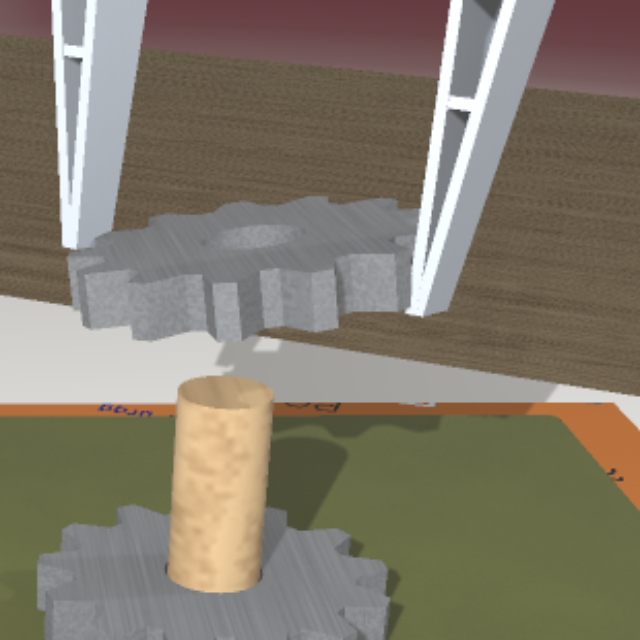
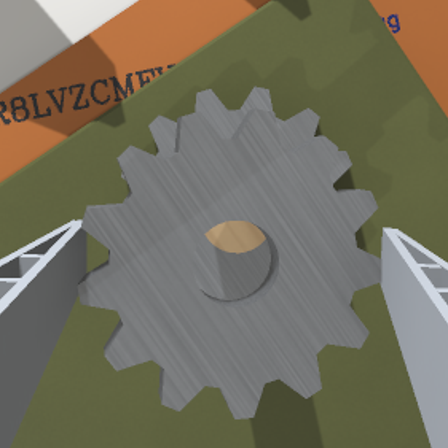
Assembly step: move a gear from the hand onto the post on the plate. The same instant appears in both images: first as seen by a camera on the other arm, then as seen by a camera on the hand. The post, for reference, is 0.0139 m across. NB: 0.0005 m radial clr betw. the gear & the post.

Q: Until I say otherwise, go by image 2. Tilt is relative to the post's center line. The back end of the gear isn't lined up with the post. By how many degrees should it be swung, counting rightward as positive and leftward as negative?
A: -9°
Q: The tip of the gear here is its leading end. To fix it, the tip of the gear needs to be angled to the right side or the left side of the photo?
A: It needs to be angled to the right side.
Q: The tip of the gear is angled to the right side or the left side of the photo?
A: It is angled to the left side.
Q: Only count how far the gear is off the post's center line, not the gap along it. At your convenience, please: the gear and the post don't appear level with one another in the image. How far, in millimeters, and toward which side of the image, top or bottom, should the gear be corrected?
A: Toward the top, 6 mm
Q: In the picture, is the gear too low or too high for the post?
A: It's too low in the picture.
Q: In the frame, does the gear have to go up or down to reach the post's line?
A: It has to go up in the frame.
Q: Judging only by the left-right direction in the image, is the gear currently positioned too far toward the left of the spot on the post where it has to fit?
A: Yes
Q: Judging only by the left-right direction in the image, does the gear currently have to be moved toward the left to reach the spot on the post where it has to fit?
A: No
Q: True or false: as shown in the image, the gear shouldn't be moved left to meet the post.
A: True
